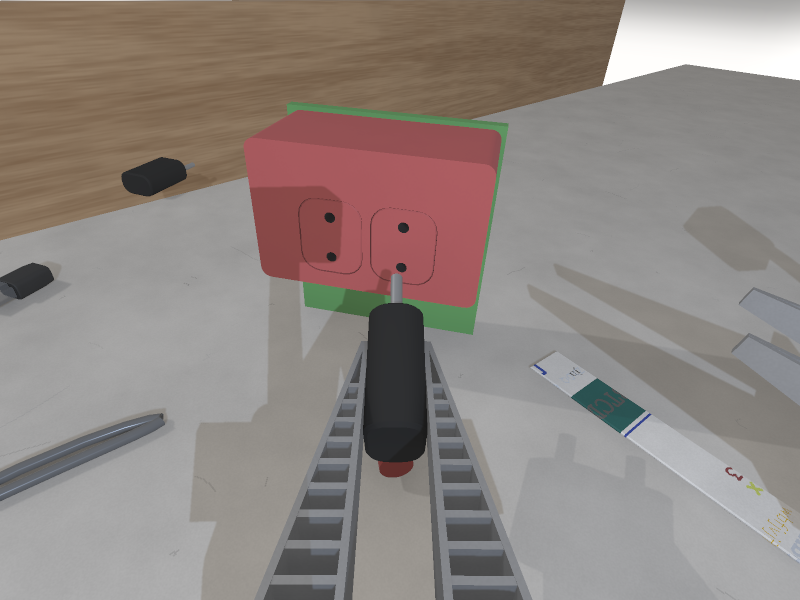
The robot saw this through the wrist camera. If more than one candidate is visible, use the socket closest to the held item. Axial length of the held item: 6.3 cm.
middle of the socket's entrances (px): (402, 248)
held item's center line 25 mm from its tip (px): (396, 344)
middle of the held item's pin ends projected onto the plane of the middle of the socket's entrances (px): (405, 269)
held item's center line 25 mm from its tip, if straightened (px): (381, 329)

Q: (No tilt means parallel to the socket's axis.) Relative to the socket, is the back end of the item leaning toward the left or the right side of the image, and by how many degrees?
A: Toward the right side, 17 degrees

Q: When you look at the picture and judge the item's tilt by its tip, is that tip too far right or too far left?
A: The tip is too far left.

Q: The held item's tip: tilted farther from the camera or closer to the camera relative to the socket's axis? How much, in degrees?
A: 13° closer

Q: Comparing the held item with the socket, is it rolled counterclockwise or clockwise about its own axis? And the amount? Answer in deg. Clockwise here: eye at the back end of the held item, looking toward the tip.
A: 0°

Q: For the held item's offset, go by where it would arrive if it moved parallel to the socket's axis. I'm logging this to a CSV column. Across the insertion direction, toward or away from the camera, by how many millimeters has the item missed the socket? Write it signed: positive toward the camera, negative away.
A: -8.9

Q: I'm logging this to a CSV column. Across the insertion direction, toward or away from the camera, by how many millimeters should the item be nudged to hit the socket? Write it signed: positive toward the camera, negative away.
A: 8.9
